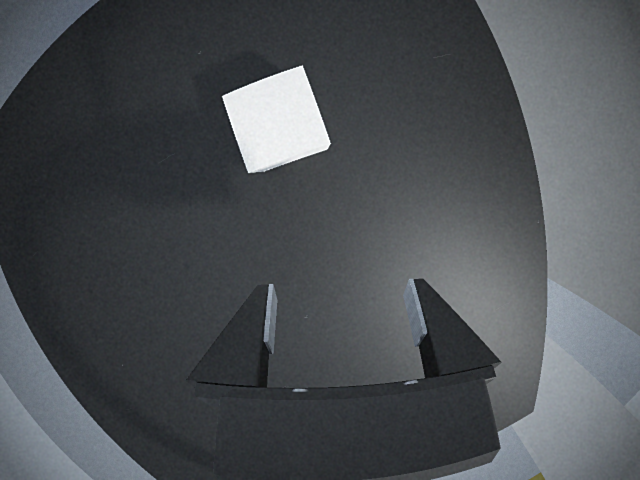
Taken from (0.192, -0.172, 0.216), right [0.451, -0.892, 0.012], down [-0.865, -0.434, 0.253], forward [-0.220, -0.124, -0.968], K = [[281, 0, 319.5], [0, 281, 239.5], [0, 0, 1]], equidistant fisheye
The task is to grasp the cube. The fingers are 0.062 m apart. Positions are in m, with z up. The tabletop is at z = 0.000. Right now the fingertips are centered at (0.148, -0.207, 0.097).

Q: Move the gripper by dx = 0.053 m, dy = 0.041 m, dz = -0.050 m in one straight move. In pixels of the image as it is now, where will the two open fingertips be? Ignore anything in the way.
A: (262, 153) and (366, 150)

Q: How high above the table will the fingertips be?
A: 0.047 m

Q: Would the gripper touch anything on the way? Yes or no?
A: Yes

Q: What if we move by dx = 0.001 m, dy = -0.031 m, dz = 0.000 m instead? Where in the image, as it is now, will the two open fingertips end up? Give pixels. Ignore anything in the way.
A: (335, 316) and (452, 306)

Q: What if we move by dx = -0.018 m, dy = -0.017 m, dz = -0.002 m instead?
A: (293, 332) and (413, 325)

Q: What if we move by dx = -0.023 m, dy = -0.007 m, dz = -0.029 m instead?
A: (277, 306) and (380, 302)

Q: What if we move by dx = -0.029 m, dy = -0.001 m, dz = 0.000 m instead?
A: (255, 336) and (376, 333)
